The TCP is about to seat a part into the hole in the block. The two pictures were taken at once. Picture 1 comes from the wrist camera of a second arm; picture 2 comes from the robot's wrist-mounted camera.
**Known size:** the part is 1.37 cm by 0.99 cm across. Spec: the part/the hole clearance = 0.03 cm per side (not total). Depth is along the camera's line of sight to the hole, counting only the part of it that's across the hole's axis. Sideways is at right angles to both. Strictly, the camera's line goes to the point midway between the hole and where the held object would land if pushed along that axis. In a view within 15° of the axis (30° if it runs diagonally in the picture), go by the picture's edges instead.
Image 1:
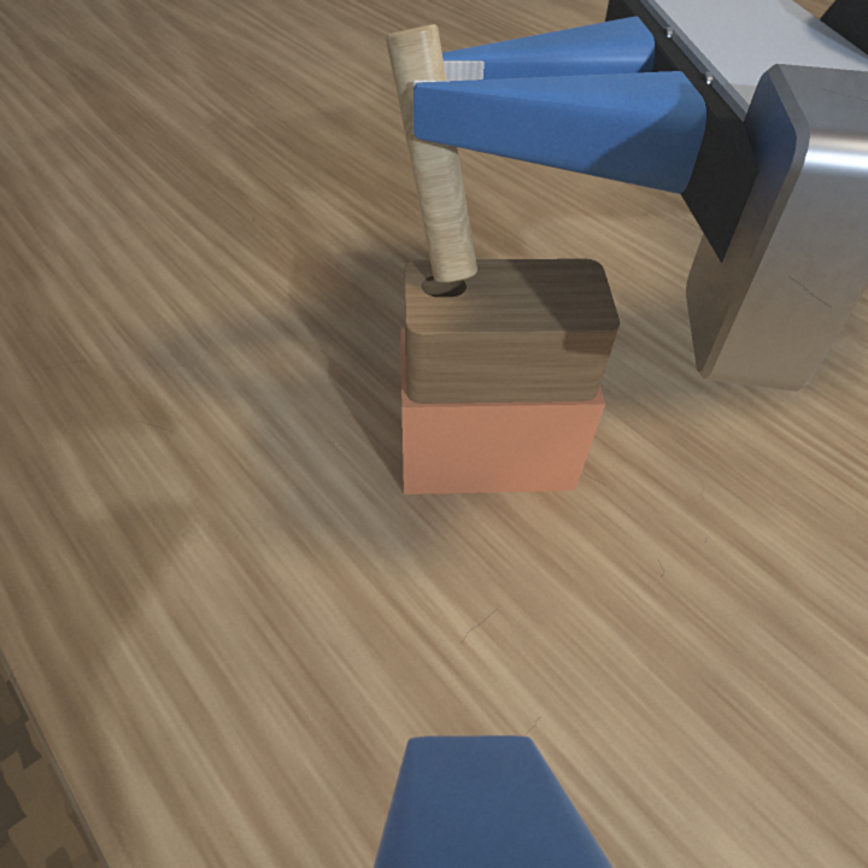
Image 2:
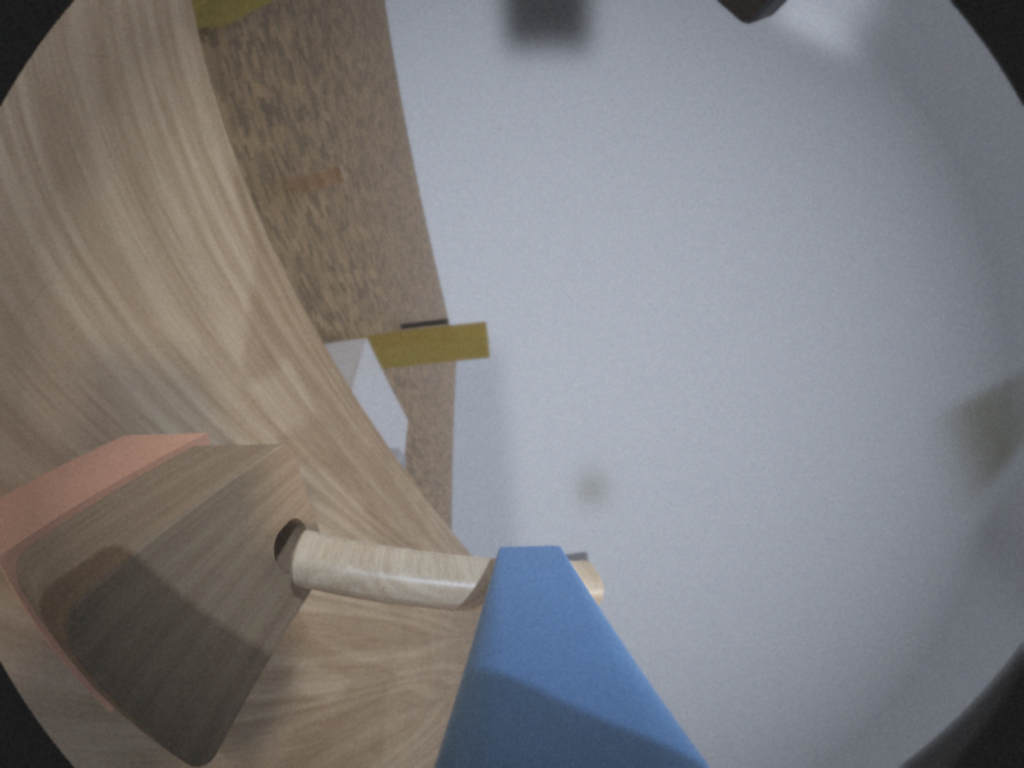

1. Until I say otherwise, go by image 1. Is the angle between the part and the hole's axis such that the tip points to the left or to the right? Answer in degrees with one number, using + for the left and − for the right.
-13.2
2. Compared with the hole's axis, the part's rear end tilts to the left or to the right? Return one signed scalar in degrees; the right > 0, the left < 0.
-13.2
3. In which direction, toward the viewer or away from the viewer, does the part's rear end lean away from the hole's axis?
Away
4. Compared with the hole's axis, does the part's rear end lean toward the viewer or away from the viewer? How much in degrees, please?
Away, 18.4°
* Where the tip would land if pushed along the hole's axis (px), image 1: (455, 286)
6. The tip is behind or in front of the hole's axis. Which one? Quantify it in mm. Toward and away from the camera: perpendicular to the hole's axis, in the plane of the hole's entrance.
0 mm
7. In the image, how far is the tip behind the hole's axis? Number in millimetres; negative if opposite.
0
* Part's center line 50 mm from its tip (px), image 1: (424, 101)
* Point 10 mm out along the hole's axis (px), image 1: (445, 260)
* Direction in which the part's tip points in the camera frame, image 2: [-0.95, -0.19, -0.25]
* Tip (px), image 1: (456, 276)
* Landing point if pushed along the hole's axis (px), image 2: (284, 554)
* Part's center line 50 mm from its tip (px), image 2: (525, 585)
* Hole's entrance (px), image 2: (292, 545)
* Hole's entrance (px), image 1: (443, 286)
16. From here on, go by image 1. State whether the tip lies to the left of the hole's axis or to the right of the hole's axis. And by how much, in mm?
Right, 4 mm
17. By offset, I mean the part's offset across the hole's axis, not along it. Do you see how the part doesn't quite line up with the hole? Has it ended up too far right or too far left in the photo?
It's ended up too far right.
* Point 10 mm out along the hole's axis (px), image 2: (329, 549)
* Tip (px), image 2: (298, 556)
